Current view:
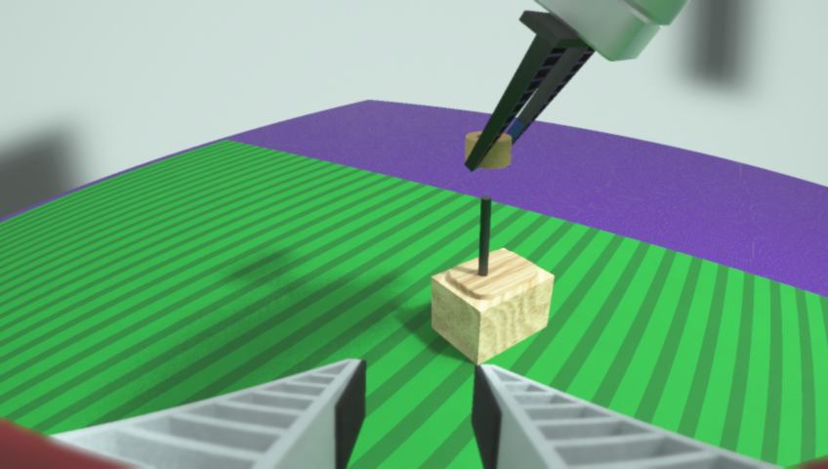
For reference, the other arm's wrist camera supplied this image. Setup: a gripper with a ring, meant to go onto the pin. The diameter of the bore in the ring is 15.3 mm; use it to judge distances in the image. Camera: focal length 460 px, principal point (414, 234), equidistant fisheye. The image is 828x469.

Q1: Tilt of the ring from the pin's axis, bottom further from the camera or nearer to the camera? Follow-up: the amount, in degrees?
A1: 0°
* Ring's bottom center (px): (488, 162)
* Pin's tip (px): (486, 197)
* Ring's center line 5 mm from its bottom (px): (488, 154)
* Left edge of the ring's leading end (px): (465, 161)
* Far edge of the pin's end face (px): (486, 195)
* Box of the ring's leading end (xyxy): [465, 155, 510, 169]
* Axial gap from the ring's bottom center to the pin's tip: 24.2 mm
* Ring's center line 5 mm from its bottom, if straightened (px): (488, 154)
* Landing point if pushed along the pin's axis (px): (486, 197)
